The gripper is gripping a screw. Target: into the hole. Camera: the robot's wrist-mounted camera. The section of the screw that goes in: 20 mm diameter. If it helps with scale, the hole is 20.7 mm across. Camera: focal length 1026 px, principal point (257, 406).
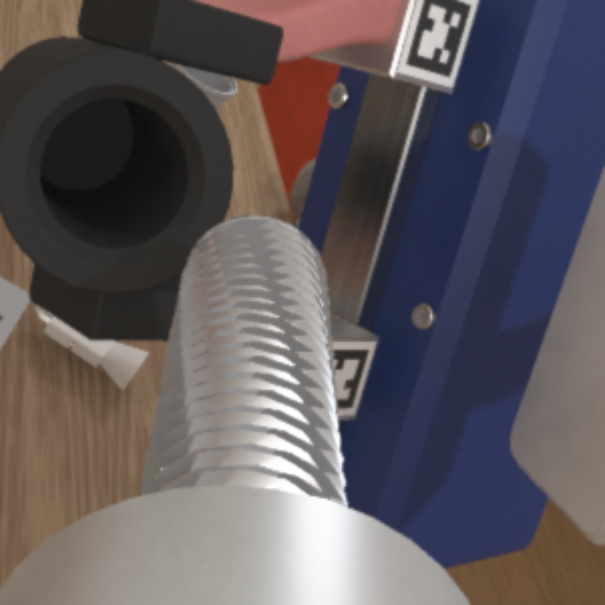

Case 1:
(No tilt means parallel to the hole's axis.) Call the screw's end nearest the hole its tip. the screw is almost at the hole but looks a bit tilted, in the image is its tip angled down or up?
its tip is angled up.

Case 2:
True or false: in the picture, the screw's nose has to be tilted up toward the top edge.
False

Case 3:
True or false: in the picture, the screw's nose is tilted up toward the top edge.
True

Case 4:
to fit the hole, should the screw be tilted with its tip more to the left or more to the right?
left

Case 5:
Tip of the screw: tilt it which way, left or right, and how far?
16° to the left

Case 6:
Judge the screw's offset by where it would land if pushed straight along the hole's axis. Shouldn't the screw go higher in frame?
Yes

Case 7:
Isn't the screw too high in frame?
No

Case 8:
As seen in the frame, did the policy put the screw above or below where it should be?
Below

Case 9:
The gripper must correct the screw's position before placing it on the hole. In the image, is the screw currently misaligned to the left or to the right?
To the right

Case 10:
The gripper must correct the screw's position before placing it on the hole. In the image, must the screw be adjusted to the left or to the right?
To the left
